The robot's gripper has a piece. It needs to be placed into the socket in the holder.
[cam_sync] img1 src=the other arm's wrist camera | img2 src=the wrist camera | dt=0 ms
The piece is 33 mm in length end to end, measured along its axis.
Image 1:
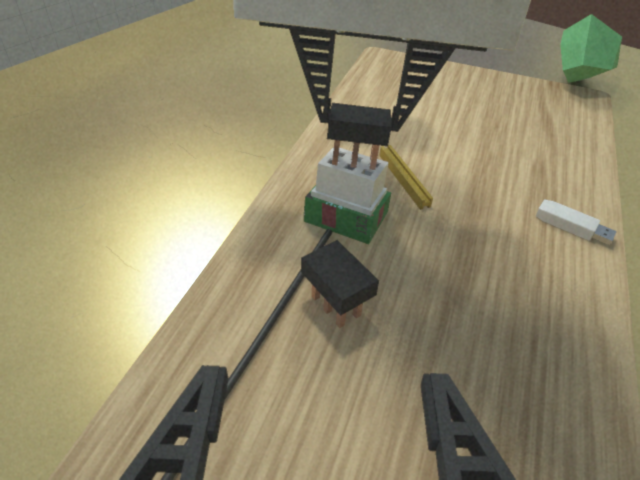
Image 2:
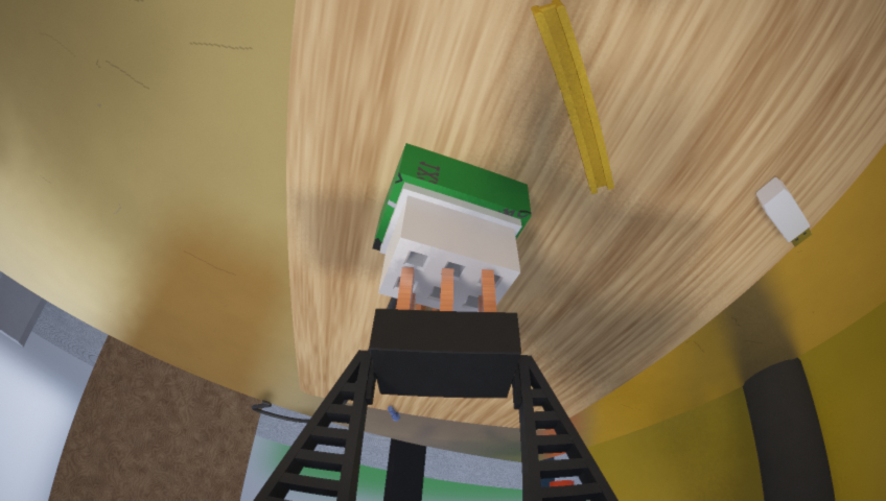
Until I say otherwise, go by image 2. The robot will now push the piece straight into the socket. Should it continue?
Not yet. Turn the piece 20 degrees clockwise, as seen from its back end. Then push it straight in.
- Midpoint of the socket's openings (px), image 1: [353, 162]
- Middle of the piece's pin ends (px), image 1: [353, 161]
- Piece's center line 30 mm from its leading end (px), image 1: [360, 118]
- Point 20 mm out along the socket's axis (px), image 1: [357, 134]
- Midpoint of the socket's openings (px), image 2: [447, 283]
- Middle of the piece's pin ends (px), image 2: [447, 285]
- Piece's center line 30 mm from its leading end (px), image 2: [444, 368]
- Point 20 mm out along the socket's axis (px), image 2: [445, 335]
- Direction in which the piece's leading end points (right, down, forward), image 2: [0.03, -0.68, 0.74]
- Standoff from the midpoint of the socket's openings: 1 mm
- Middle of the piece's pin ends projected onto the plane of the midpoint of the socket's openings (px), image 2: [447, 283]
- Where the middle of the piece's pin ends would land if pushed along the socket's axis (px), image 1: [353, 162]
